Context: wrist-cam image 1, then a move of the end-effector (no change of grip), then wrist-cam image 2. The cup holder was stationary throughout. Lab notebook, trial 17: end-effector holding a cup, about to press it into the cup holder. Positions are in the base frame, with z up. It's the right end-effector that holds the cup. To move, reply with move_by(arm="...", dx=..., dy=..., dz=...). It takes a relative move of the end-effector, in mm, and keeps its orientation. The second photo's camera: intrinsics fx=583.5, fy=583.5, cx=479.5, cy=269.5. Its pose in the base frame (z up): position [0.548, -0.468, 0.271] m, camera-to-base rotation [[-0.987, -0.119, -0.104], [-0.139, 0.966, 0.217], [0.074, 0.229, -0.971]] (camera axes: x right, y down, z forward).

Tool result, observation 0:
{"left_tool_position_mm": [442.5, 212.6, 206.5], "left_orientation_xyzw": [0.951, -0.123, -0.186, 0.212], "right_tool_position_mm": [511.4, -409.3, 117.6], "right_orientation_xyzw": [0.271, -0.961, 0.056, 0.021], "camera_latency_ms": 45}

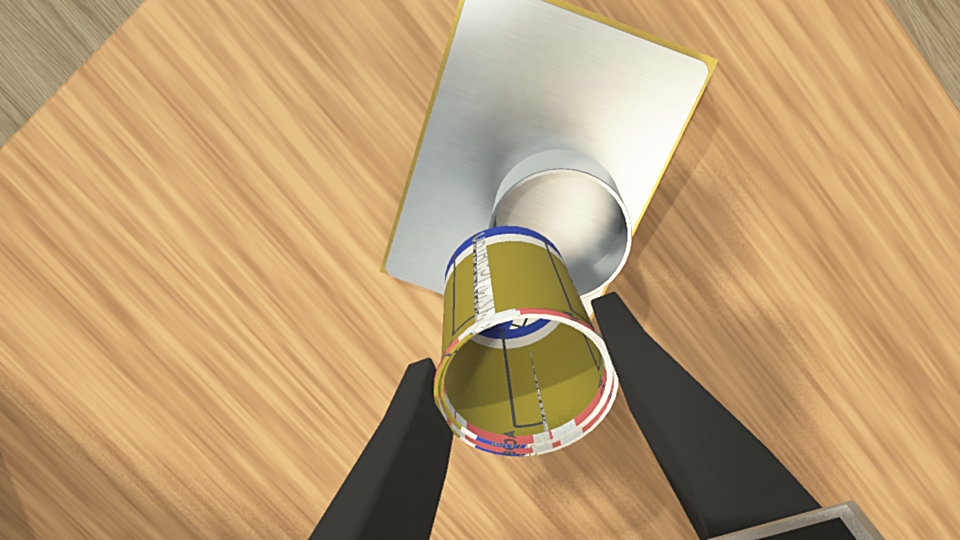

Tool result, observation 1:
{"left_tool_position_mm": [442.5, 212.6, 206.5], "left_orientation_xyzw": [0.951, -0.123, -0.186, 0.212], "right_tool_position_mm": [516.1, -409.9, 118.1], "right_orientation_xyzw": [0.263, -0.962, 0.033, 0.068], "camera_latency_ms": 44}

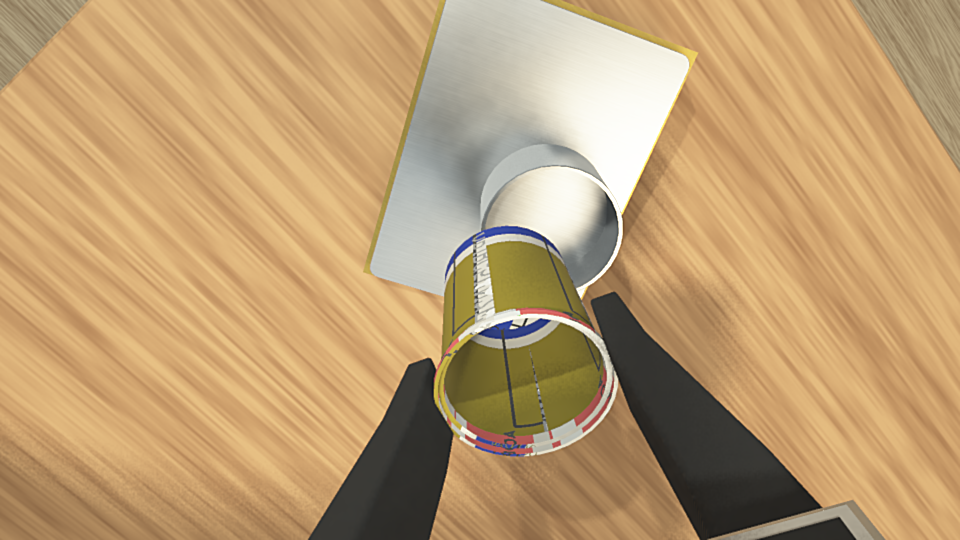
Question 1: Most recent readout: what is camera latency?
44 ms
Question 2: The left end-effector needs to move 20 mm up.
move_by(arm="left", dx=0.0, dy=0.0, dz=20.0)
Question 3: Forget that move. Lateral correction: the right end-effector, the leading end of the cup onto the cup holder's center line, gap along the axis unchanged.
move_by(arm="right", dx=-17.8, dy=-8.6, dz=2.7)
